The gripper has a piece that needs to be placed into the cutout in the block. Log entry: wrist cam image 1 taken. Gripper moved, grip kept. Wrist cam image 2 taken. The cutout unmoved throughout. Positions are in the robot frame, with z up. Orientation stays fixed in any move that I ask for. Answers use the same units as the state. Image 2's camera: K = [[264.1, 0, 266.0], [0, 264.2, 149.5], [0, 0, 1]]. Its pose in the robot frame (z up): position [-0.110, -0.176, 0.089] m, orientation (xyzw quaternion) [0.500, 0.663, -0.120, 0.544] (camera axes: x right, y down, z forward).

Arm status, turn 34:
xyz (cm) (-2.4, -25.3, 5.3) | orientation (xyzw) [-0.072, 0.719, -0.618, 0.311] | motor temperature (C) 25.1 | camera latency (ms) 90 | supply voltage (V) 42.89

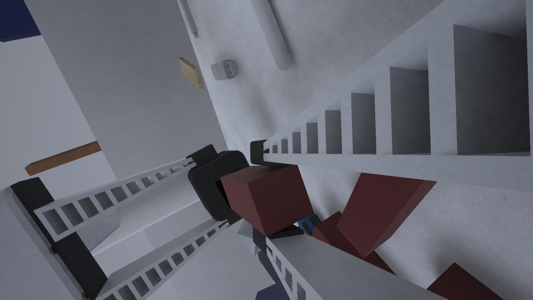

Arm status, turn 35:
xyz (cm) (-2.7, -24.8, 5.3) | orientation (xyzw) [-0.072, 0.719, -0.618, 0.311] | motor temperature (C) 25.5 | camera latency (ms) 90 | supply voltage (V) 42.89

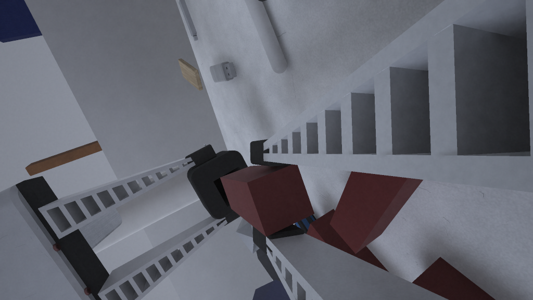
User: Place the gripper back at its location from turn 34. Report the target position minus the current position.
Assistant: (0.3, -0.5, 0.0)

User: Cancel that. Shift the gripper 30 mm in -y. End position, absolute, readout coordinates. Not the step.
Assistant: (-2.7, -27.8, 5.3)
